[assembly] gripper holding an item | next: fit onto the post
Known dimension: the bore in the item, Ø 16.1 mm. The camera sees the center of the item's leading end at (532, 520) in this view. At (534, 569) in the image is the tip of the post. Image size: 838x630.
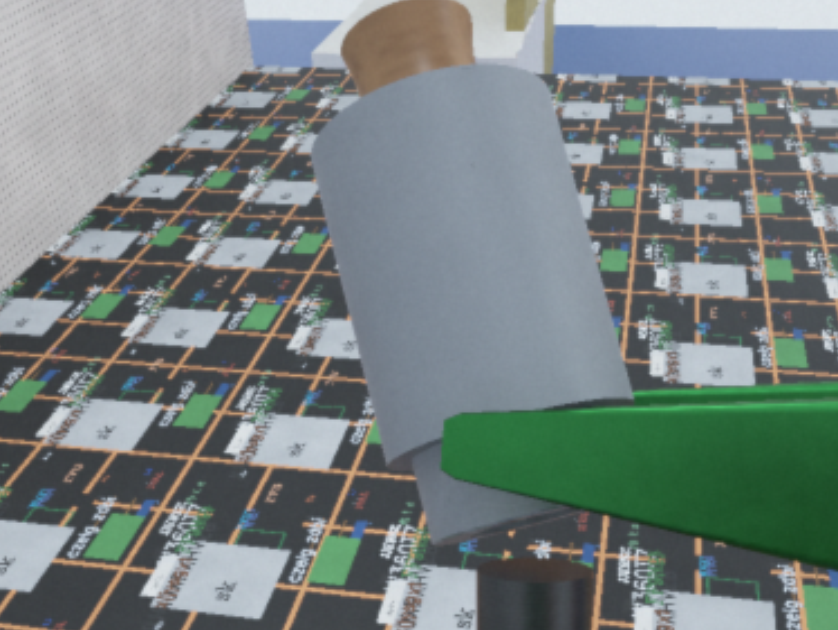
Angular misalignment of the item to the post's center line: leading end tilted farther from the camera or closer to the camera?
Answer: closer
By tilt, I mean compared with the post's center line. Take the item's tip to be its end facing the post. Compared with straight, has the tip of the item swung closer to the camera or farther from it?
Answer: closer
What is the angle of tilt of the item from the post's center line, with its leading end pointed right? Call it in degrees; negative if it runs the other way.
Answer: 15
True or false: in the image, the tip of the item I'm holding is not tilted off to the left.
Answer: True
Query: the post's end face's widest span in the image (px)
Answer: 116
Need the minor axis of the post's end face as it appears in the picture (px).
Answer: 25
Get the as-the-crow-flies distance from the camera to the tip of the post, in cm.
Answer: 13.4 cm
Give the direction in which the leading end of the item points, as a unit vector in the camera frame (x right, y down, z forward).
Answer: [0.24, 0.97, -0.10]
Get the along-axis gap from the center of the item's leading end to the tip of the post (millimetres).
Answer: 6
